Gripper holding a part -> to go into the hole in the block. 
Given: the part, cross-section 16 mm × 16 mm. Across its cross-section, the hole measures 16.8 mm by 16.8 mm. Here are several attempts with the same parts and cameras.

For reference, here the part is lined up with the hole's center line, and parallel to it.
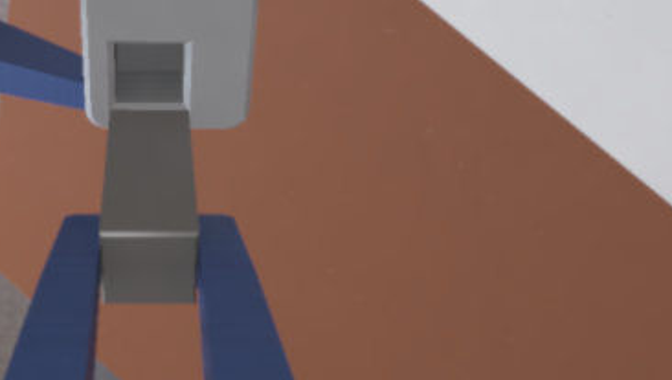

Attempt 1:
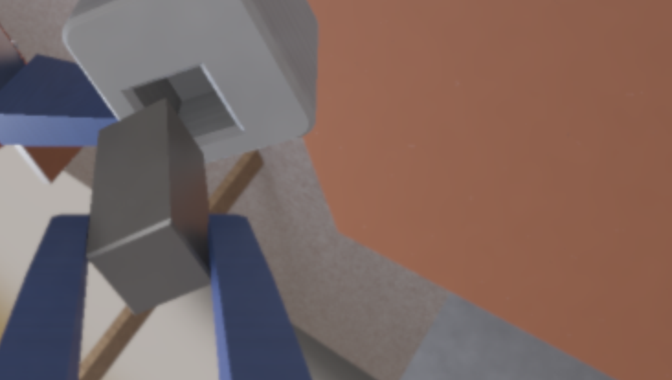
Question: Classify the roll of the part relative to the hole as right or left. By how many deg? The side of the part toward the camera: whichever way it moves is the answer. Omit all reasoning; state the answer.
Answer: 0 degrees
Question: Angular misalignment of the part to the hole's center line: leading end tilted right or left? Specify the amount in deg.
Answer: Left, 10 degrees
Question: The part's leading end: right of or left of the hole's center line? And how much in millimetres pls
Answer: Left, 4.7 mm
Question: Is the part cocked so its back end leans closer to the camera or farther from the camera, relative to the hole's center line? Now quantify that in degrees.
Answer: Closer, 9 degrees
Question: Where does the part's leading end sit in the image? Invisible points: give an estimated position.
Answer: [151, 140]

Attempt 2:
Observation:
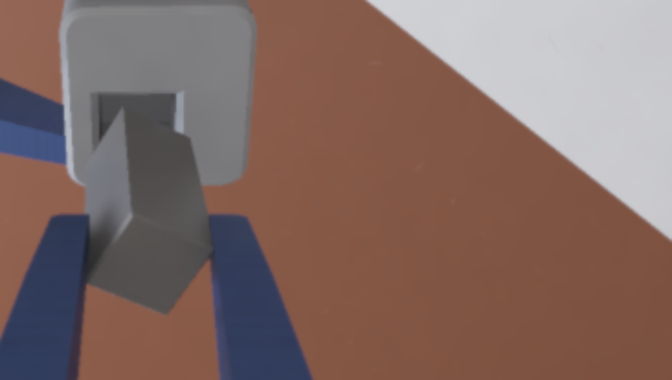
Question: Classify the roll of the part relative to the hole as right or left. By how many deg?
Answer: Right, 30 degrees
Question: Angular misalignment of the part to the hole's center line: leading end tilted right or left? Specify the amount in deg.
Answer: Left, 2 degrees
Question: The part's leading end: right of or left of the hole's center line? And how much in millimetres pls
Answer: Left, 0.1 mm
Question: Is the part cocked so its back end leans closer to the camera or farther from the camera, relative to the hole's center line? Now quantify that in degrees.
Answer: Closer, 3 degrees
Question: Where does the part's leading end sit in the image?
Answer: [137, 150]

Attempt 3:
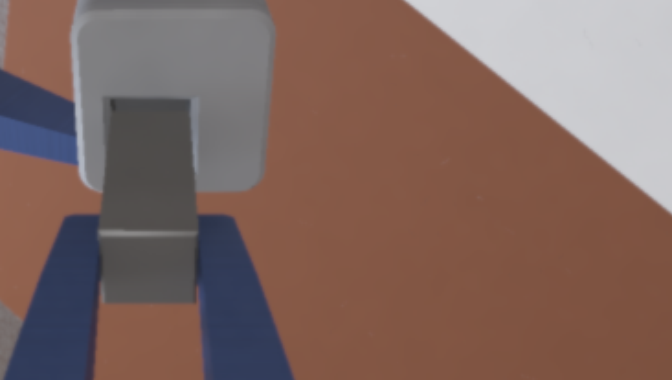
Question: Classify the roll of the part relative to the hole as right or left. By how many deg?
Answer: 0 degrees
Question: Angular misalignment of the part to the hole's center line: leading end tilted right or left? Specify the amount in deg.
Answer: Right, 1 degree
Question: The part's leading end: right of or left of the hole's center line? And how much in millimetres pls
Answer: 0.0 mm
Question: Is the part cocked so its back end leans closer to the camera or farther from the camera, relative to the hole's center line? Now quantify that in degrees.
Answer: 0 degrees
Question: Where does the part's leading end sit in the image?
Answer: [150, 141]

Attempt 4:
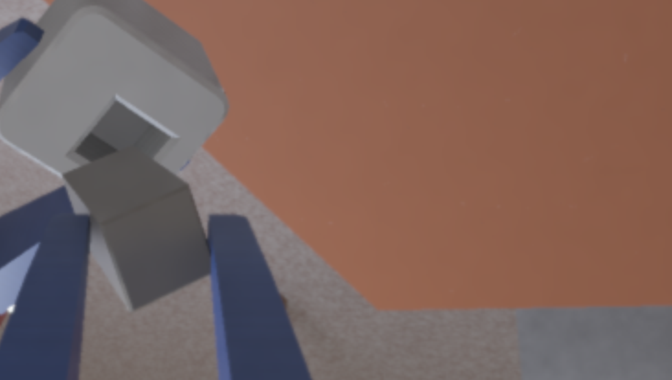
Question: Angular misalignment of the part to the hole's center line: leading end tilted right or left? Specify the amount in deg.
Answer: Left, 13 degrees
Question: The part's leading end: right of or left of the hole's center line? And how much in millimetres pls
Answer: Left, 4.3 mm
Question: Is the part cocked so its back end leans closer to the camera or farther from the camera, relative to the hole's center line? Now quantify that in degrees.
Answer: Closer, 17 degrees
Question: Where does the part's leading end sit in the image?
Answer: [108, 194]

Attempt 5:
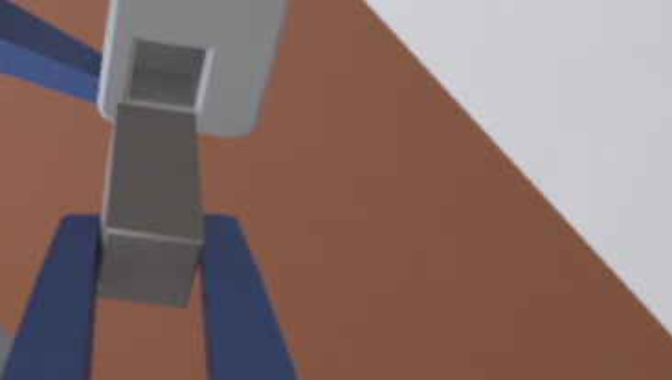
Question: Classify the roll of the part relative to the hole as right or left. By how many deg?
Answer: Right, 1 degree
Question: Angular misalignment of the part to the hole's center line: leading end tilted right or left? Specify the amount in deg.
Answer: Right, 1 degree
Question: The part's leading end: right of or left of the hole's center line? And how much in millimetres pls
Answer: Left, 4.0 mm
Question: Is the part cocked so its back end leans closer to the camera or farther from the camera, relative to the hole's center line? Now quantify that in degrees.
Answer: Farther, 1 degree
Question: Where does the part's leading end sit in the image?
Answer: [150, 137]

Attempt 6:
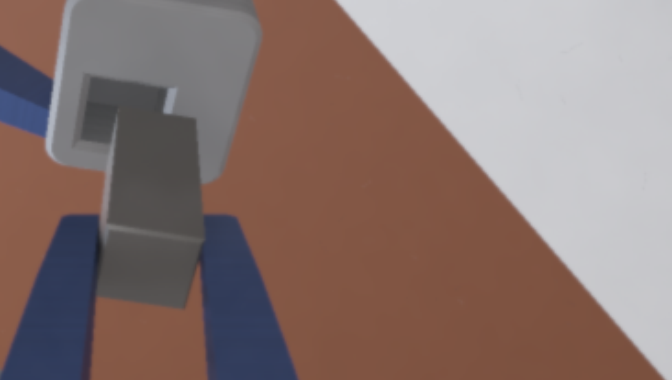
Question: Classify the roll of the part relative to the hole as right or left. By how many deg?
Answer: 0 degrees
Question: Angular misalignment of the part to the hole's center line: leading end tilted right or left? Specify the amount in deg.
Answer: Right, 1 degree
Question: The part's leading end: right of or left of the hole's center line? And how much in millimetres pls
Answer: Right, 5.9 mm
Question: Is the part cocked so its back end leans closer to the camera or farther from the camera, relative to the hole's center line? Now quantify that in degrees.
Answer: Closer, 1 degree
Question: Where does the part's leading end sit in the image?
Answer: [150, 142]
